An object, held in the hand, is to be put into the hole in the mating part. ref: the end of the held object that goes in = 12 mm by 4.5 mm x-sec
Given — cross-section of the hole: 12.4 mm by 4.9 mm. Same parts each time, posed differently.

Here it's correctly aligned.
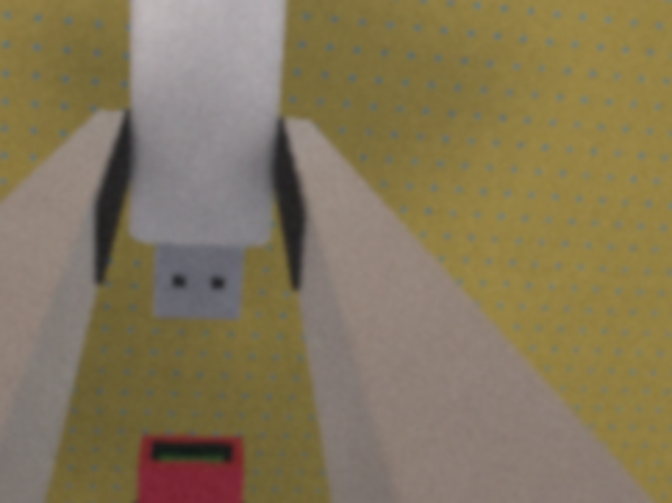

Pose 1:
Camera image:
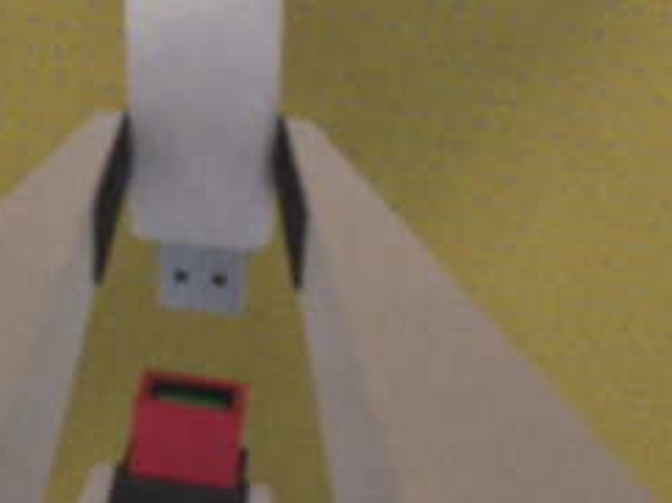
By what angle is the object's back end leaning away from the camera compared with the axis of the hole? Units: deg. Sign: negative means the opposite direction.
-0.2
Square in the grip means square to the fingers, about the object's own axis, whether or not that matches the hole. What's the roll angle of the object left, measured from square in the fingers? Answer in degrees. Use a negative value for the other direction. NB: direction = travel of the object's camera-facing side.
8.7
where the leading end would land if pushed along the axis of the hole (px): (195, 368)
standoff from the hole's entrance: 0.012 m

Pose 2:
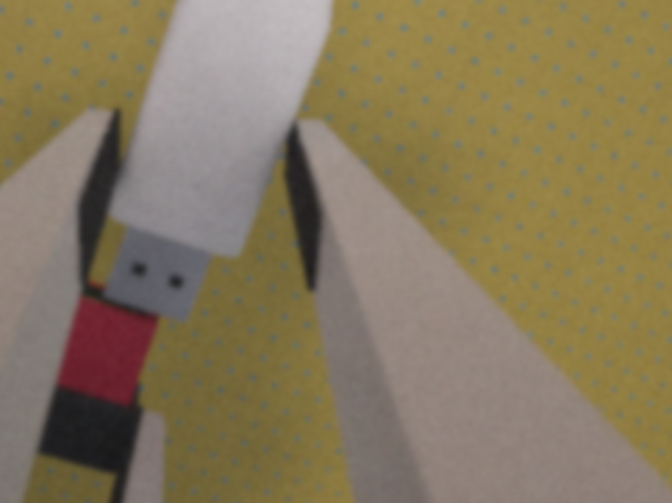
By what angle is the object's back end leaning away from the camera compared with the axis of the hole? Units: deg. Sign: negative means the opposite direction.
-4.4
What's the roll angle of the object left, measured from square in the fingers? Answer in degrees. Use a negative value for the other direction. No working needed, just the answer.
0.6
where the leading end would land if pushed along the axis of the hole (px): (143, 310)
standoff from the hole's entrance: 0.001 m

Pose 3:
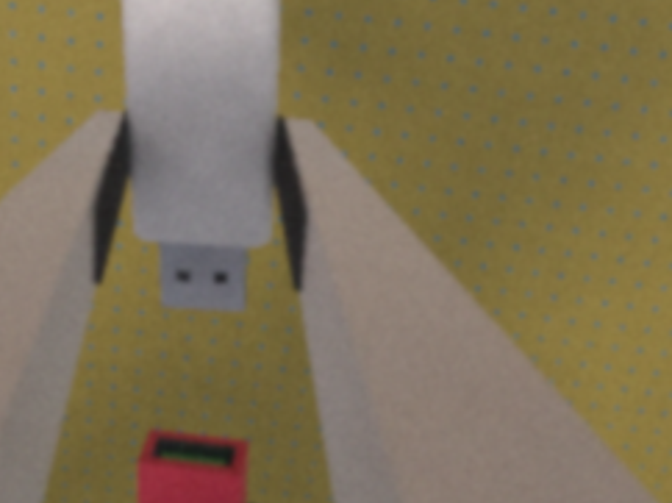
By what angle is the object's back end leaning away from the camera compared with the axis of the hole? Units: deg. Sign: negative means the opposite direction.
-4.7
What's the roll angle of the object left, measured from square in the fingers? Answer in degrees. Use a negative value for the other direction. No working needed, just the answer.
5.7
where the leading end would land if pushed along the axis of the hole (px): (201, 432)
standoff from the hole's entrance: 0.023 m

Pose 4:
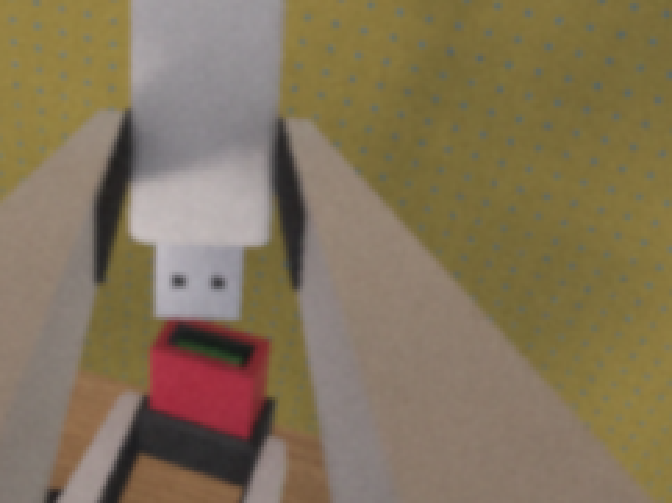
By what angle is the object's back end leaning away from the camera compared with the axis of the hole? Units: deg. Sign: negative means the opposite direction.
16.8
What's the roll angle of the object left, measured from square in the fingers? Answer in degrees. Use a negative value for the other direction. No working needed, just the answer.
0.0
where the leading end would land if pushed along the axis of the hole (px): (196, 339)
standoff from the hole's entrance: 0.006 m

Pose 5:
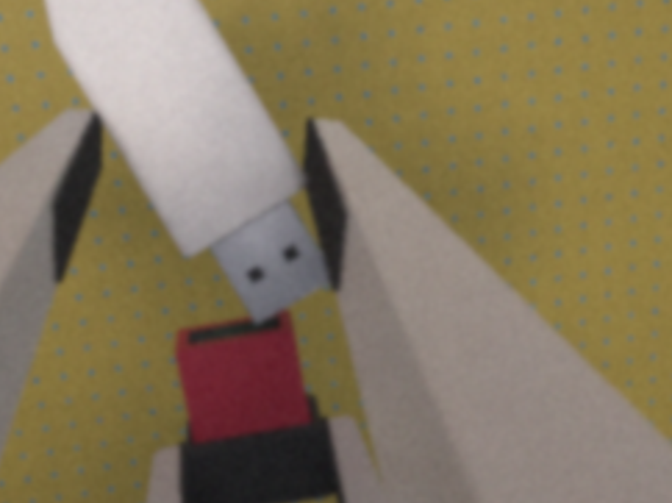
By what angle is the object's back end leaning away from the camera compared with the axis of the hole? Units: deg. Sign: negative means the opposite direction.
13.7
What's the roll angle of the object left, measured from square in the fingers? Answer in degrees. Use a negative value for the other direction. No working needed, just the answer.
7.1
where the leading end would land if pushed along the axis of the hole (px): (299, 318)
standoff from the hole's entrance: 0.003 m
